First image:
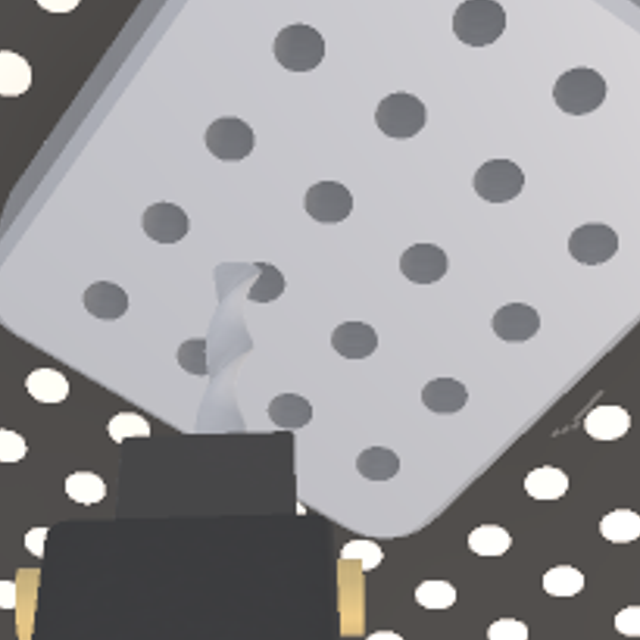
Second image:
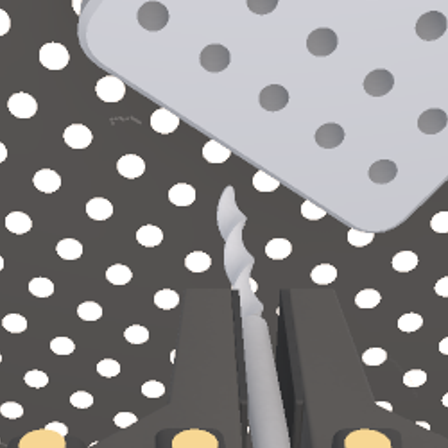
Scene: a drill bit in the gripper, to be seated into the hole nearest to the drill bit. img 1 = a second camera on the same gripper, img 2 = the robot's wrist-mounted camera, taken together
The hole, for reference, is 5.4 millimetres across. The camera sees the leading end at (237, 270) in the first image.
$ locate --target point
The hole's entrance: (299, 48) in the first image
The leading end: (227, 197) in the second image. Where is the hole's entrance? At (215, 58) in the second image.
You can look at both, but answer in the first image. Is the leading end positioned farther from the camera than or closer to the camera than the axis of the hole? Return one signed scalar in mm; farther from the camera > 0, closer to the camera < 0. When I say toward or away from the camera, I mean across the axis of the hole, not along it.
1
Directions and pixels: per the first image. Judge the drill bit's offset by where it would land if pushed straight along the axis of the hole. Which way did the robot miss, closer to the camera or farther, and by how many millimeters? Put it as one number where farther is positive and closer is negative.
+1 mm
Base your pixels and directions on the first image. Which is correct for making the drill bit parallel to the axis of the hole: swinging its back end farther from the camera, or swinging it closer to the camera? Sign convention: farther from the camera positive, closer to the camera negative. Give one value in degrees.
-3
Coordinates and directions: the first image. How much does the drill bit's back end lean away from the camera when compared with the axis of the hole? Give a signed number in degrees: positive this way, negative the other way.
3
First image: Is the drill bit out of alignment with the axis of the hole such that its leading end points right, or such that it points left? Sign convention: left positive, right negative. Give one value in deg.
3
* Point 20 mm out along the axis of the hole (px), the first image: (282, 148)
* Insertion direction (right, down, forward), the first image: [0.14, -0.70, 0.70]
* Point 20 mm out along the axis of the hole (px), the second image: (218, 117)
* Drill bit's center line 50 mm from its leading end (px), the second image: (268, 427)
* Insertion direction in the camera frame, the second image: [0.00, -0.67, 0.74]
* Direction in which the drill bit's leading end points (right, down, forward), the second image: [-0.06, -0.65, 0.76]
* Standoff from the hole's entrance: 39 mm
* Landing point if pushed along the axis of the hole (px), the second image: (220, 70)
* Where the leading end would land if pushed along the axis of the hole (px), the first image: (277, 57)
